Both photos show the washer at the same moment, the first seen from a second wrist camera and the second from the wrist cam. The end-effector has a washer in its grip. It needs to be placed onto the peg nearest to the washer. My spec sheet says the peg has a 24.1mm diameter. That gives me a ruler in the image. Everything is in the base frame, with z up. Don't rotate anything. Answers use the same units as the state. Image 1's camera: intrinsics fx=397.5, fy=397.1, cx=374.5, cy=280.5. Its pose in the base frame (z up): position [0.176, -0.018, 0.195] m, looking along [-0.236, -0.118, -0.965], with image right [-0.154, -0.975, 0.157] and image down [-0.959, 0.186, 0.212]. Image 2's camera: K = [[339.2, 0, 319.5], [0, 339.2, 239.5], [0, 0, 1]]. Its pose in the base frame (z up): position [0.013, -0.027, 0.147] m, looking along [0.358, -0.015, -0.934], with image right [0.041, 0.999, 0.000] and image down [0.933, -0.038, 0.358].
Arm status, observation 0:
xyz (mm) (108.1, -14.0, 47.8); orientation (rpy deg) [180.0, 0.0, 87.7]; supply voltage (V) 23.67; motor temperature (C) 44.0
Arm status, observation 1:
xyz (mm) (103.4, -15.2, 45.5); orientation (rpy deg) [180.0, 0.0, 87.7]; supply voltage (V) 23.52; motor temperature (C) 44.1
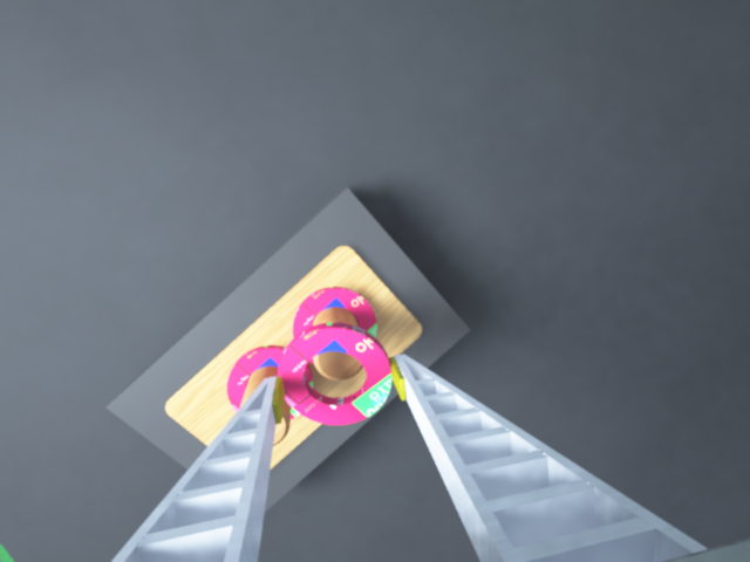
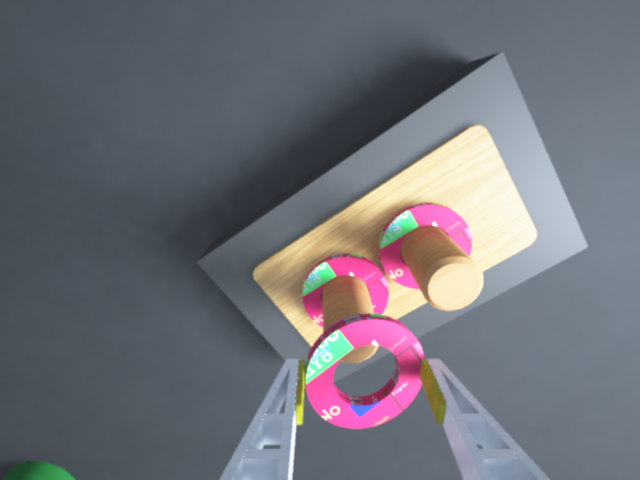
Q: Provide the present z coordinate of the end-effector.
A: 45.5 mm
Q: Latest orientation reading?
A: [180.0, 0.0, 87.7]
